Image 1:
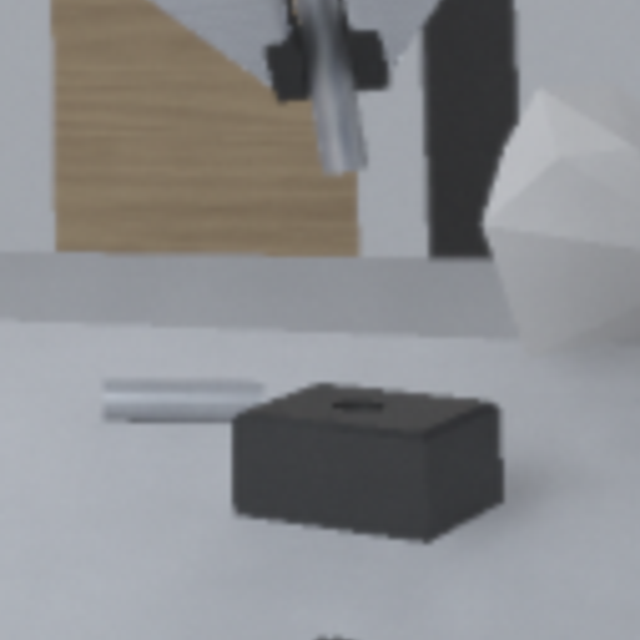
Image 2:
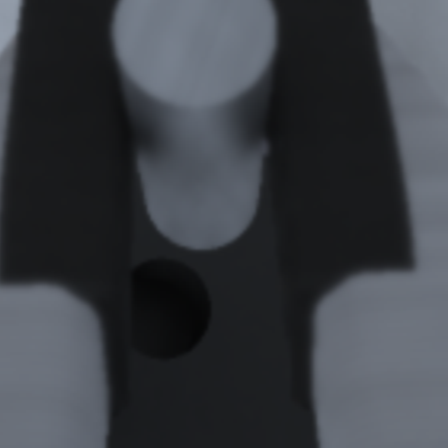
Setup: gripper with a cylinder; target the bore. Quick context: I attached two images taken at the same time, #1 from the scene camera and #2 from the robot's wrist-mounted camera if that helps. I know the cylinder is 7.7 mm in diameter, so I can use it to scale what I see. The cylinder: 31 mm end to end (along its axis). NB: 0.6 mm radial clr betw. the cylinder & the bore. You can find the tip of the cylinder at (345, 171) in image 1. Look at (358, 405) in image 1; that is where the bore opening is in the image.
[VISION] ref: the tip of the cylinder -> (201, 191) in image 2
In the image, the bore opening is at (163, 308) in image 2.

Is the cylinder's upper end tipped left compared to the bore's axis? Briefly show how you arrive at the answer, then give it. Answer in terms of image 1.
Tip at (345, 171)
20 mm back along its center line: (326, 50)
If it were straight, that would be at (341, 49)
The difference has a component of 15.8 px left
At about 6.04 px/mm, that's 15.8 / 6.04 = 2.6 mm
Its upper end leans asin(2.6 / 20) = 7° that way, so its tip points right
=> Yes

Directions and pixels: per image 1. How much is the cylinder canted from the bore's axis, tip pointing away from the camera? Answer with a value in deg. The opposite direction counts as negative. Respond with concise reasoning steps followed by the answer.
If it were straight, the cylinder would be seen about 85° from end-on
It's seen about 88° from end-on
Its upper end leans 88 - 85 = 3° away from the camera, so its tip points towards the camera
=> -3

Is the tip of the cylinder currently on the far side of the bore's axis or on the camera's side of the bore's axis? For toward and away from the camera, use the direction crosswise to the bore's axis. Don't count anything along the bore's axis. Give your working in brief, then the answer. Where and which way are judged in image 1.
Tip at (345, 171), bore at (358, 405)
Gap along the axis ≈ 37.0 mm
Pushed straight in, it lands at (353, 402)
Its miss has a component of 3.6 px away from the camera
Scale that way ≈ 1.16 px/mm
Offset = 3.6 / 1.16 = 3.1 mm
=> Far side
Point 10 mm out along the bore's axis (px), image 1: (356, 342)
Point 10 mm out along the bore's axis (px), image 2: (174, 293)
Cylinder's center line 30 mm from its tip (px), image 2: (194, 35)
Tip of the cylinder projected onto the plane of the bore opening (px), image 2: (151, 272)
